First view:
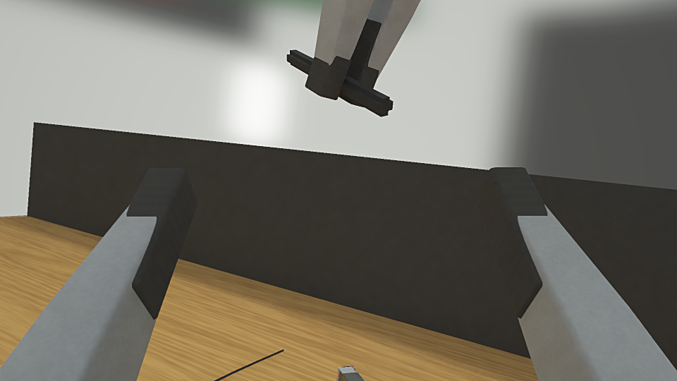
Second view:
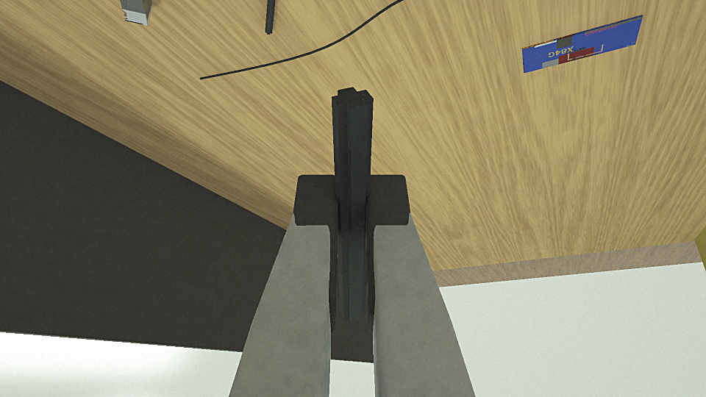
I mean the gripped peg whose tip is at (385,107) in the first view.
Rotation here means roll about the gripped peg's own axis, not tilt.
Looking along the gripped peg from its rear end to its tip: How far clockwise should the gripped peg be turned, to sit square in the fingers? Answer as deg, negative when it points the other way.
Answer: -22
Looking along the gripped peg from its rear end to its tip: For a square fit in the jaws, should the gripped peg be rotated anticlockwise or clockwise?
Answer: Anticlockwise
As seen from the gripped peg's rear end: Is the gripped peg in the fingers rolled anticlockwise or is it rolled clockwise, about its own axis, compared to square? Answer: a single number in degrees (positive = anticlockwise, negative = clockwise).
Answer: -22
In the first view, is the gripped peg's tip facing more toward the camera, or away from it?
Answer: Toward
